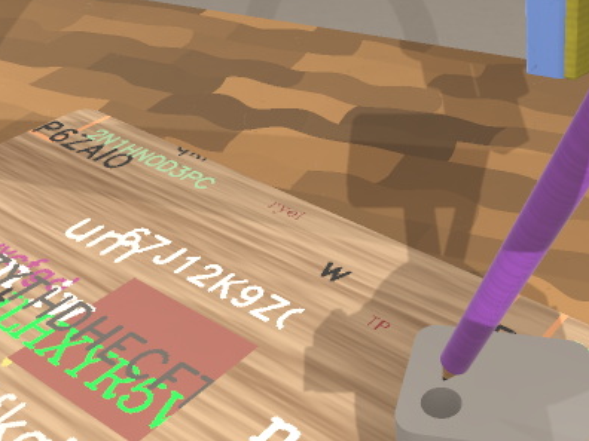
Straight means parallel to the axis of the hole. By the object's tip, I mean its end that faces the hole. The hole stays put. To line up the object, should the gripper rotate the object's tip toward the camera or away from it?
Rotate the tip 15° toward the camera.
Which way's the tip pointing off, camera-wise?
Away from the camera.
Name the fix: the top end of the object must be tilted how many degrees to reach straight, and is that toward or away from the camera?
15 degrees away from the camera
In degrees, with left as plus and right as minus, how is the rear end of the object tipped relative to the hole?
-16°
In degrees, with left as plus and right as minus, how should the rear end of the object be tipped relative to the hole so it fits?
+16°
